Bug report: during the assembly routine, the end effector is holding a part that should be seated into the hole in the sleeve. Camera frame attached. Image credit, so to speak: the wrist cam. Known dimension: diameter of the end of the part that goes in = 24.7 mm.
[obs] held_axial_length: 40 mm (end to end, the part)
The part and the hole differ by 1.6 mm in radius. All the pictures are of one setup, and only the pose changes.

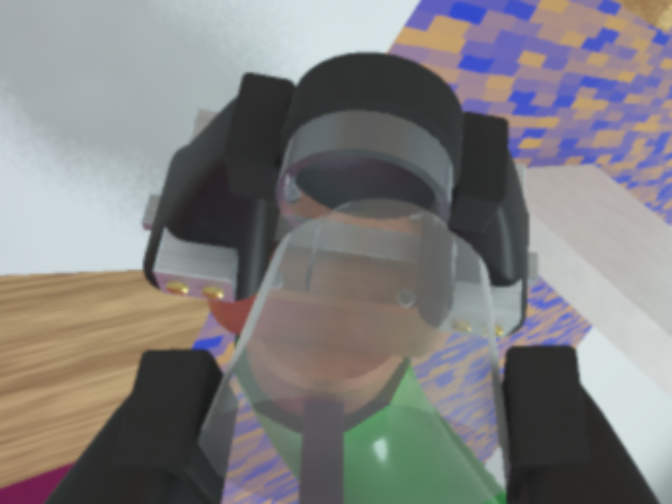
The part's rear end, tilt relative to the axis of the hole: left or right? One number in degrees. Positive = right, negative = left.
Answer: 0

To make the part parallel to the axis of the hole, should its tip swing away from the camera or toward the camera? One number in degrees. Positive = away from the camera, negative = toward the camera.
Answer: -2

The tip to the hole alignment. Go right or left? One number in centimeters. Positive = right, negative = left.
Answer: -0.49

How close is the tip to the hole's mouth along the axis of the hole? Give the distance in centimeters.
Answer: 0.72 cm

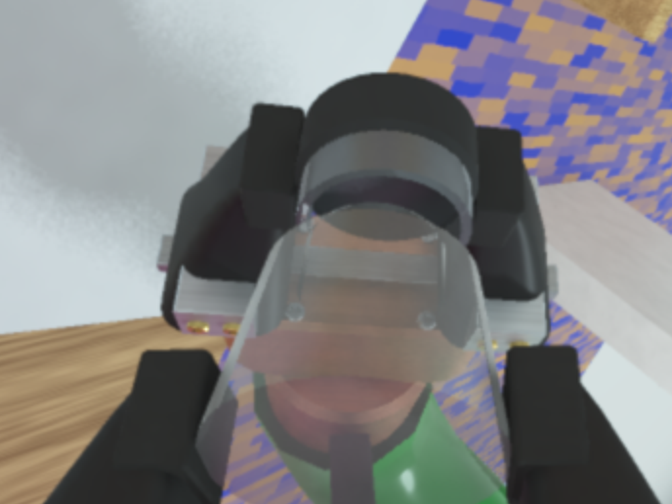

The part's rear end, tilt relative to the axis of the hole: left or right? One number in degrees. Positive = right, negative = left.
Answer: -1

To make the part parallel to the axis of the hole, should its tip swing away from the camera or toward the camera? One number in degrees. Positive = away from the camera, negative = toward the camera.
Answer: -5

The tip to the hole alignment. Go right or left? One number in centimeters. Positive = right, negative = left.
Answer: +0.12

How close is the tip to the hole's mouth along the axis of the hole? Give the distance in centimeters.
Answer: 0.37 cm

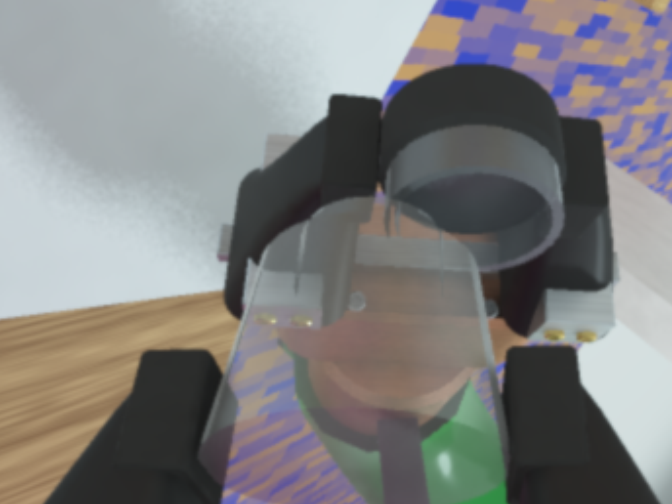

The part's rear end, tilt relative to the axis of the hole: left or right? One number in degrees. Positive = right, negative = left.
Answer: 0

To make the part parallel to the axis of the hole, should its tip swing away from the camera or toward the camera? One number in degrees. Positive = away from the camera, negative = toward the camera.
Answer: 0

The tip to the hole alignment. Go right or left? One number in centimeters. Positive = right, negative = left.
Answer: +1.76

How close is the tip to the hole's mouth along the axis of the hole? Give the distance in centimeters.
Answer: 0.22 cm

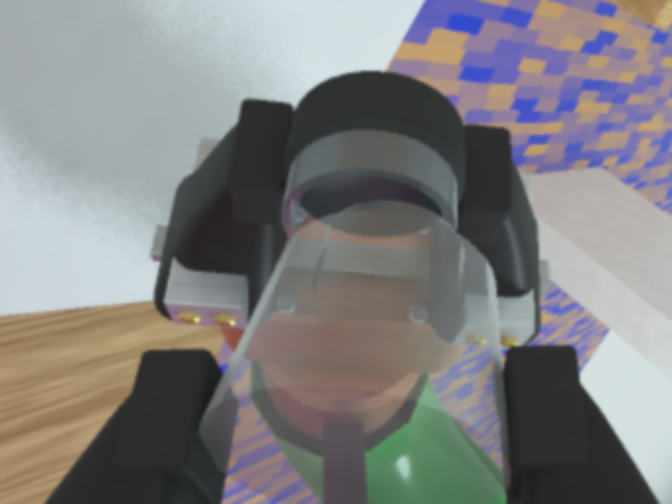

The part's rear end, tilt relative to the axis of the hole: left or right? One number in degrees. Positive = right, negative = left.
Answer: -5

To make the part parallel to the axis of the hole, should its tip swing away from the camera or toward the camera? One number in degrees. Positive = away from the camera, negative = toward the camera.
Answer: -3

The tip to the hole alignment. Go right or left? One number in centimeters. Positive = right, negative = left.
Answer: -0.48

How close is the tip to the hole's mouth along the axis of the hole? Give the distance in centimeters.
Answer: 0.44 cm

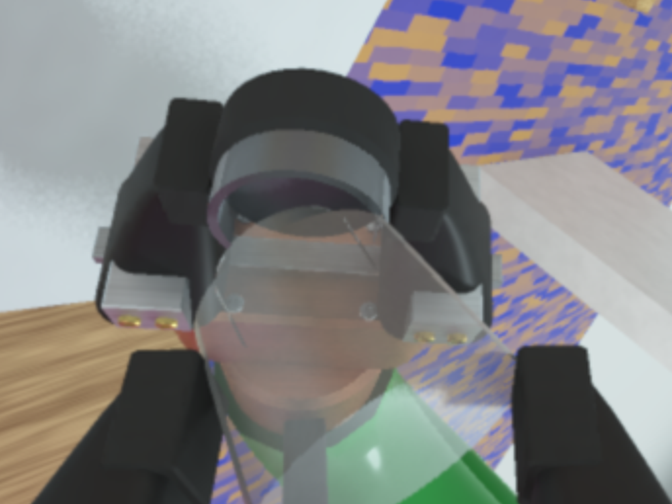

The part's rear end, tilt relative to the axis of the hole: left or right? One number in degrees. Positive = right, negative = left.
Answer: +31

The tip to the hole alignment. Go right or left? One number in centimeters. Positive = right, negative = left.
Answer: +0.19

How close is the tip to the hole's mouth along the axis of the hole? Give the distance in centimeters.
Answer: 0.63 cm

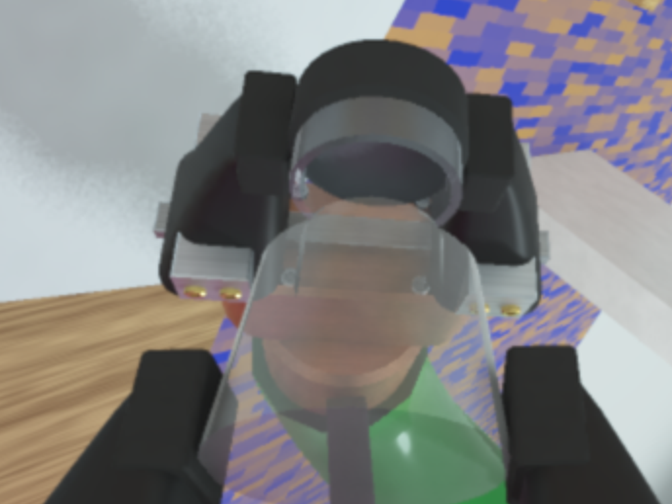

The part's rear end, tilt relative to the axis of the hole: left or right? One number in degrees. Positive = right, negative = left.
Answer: 0

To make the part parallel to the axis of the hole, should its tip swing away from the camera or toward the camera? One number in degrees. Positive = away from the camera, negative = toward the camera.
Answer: 0

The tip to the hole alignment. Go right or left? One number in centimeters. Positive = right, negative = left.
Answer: 0.00

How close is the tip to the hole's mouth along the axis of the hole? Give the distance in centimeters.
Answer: 1.01 cm

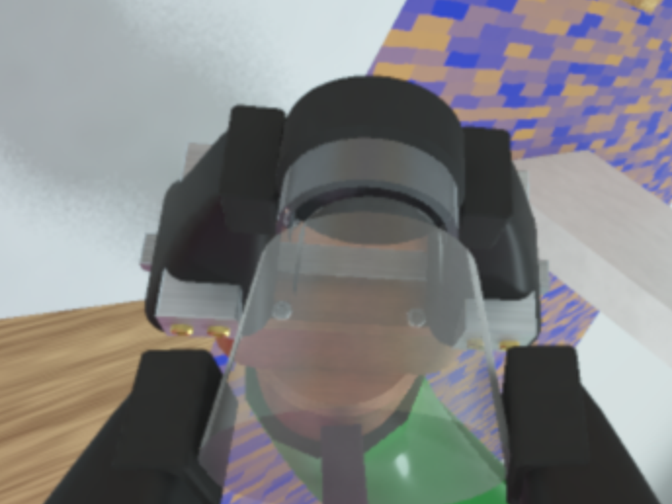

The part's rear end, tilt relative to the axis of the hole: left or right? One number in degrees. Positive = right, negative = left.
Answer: 0

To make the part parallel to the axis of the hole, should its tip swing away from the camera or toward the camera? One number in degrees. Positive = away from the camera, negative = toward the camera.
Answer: 0

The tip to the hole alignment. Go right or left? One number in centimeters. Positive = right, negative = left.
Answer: -0.06

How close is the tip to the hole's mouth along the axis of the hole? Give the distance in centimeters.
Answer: 0.02 cm

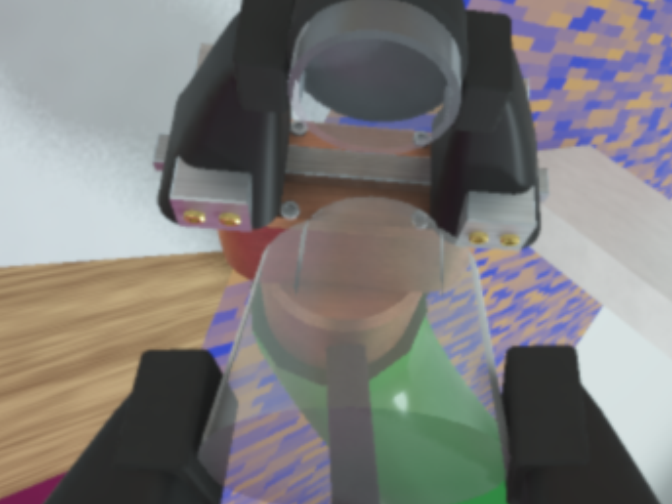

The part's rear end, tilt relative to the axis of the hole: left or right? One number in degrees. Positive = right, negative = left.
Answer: 0

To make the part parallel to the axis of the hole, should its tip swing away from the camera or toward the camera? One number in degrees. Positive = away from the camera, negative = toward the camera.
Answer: 0

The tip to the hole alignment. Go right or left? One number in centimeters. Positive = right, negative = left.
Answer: -0.14

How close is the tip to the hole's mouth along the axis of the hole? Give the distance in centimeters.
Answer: 2.37 cm
